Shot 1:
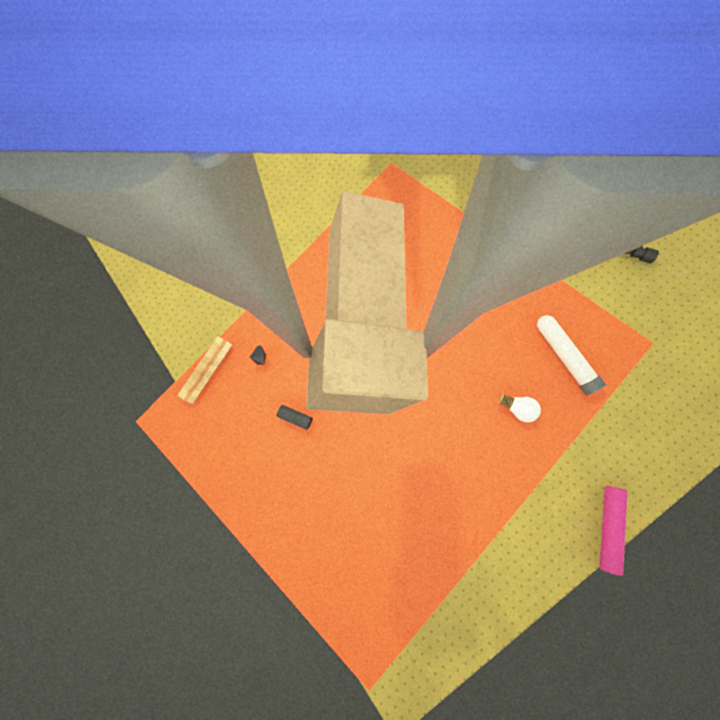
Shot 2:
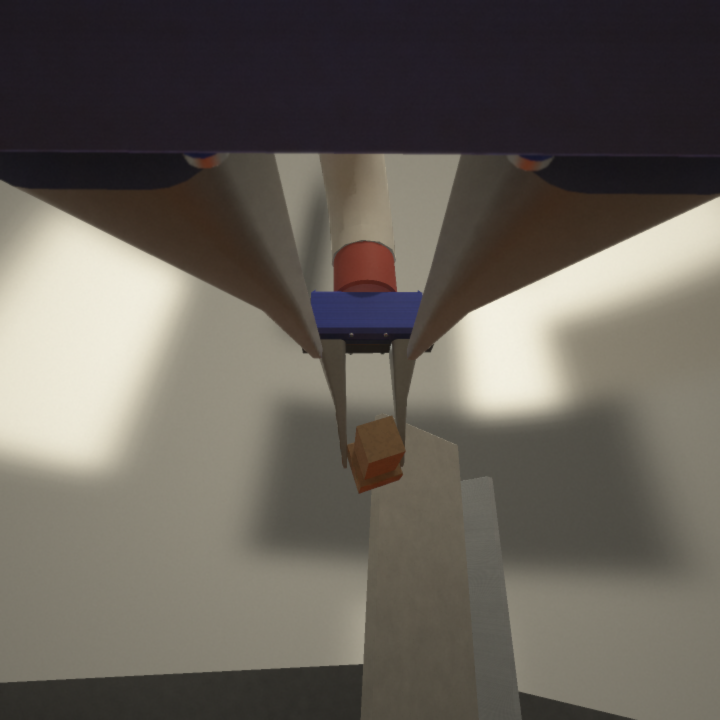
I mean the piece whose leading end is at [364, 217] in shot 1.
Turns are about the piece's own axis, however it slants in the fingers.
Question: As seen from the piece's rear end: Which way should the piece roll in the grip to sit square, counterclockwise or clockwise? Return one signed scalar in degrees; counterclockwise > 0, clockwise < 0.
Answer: 17
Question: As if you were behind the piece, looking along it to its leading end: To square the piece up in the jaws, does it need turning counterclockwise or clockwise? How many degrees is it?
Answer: counterclockwise, 17 deg
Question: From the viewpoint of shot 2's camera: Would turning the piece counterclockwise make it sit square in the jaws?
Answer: no
